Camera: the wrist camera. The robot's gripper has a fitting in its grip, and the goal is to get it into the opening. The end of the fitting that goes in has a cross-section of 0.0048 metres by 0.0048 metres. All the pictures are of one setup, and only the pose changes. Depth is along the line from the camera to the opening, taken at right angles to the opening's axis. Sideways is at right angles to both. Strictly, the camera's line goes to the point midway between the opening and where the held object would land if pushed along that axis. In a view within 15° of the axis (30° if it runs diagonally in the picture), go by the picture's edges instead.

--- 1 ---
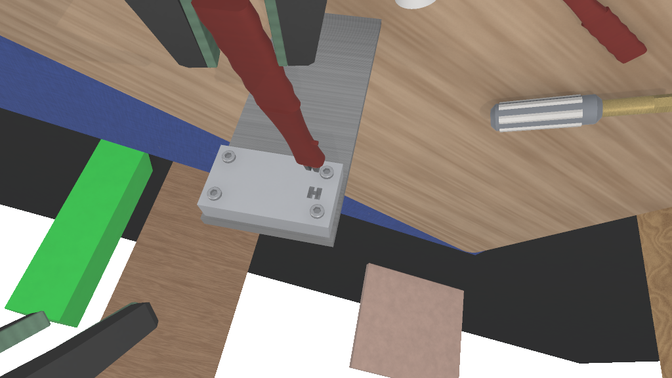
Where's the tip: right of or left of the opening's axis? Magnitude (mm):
1.5 mm right
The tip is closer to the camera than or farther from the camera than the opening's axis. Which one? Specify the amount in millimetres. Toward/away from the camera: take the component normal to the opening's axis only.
2.8 mm farther
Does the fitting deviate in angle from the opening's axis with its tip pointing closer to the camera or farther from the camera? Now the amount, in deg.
8° farther
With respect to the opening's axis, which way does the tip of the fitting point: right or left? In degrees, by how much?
9° right
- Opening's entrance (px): x=314, y=192
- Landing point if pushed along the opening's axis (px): x=317, y=186

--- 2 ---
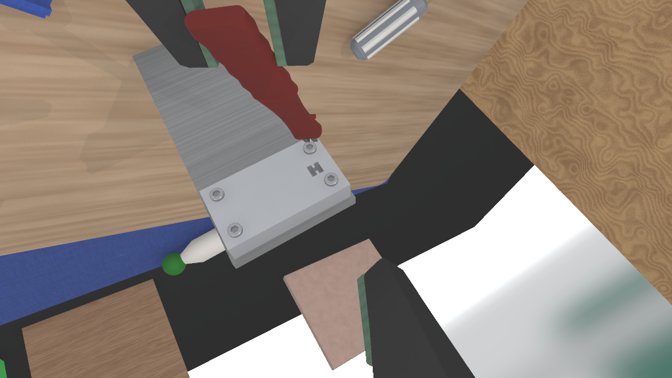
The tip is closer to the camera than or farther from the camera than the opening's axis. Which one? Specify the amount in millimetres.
3.7 mm farther
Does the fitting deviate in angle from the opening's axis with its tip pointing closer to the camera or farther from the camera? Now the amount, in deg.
18° farther
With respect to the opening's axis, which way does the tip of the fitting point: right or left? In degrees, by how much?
10° right
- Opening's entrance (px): x=315, y=169
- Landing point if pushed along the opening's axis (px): x=315, y=161

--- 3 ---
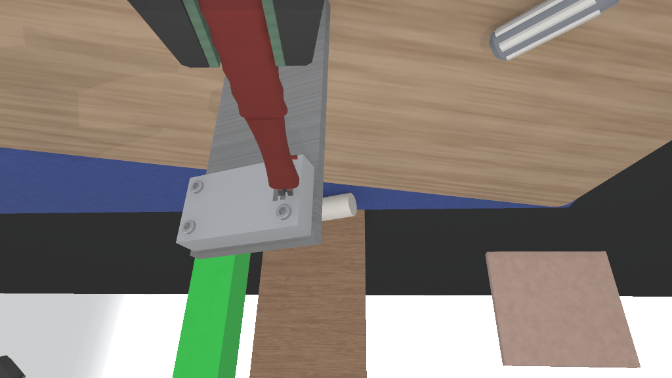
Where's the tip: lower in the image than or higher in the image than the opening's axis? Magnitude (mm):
2.7 mm higher
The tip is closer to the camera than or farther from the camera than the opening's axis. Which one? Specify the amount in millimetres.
3.2 mm closer
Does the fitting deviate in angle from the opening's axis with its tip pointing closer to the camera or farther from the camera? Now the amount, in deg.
15° farther
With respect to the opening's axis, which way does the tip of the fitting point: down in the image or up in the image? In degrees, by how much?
14° down
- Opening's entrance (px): x=279, y=193
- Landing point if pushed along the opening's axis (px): x=289, y=192
